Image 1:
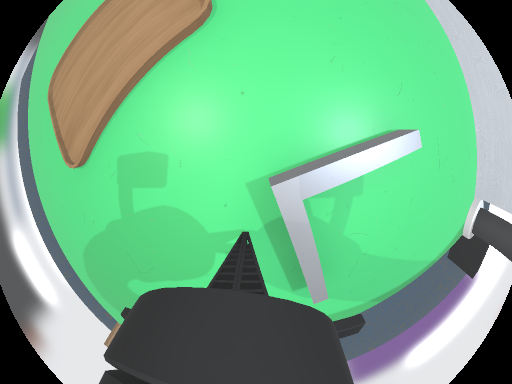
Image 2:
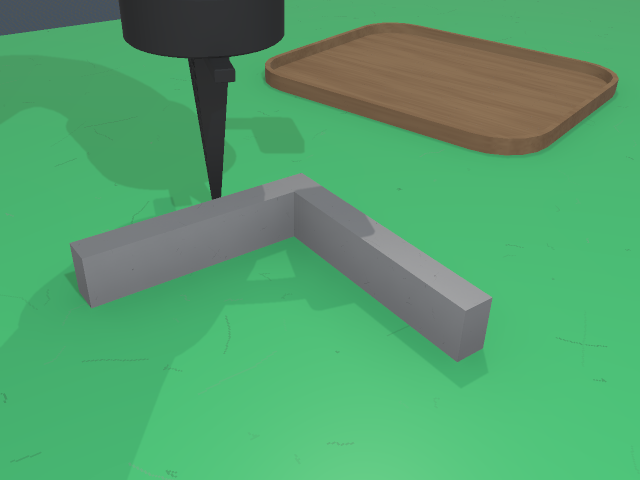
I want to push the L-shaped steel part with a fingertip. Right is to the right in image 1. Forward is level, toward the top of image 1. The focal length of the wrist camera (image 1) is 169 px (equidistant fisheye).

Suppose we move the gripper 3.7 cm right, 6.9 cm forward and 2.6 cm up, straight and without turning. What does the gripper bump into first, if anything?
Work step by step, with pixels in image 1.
Path of the gripper's tip: (245, 233) to (306, 145)
Height above the table: 0.5 cm to 3.1 cm
After 4.0 cm, a finger hits the L-shaped steel part at (276, 199).
Answer: The L-shaped steel part
